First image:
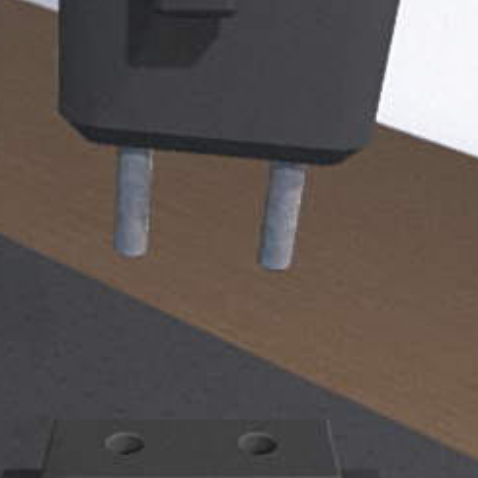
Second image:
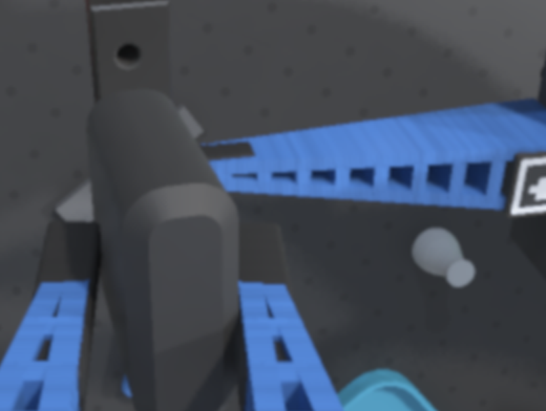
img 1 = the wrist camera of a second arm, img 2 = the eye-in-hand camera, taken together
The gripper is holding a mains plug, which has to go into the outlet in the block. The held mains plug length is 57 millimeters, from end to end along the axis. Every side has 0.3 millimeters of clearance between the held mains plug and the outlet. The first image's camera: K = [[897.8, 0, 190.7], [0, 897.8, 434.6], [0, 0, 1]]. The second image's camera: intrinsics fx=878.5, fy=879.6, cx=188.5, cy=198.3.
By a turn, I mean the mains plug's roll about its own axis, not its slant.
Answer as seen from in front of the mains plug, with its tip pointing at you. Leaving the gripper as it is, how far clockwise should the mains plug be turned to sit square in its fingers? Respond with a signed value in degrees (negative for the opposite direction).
-3

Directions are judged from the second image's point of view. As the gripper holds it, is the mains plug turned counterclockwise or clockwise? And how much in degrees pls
3° counterclockwise

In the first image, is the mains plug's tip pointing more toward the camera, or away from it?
away
